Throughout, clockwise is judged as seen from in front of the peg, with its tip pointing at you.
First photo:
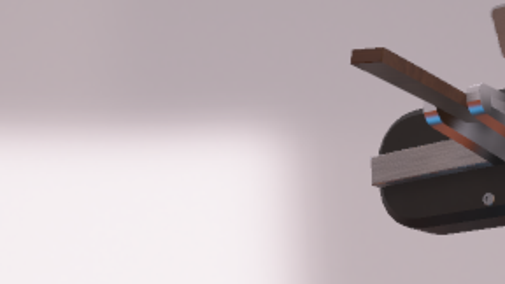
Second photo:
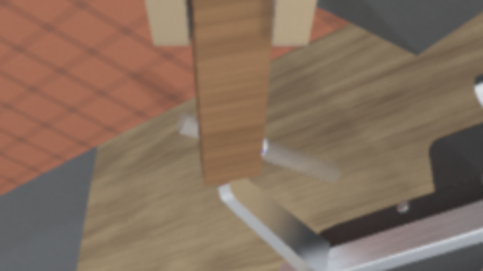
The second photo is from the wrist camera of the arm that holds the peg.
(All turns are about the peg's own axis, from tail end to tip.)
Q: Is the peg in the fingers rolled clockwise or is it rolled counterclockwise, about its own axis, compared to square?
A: Clockwise
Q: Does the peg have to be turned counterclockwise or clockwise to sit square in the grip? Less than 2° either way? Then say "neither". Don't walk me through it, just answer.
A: Counterclockwise
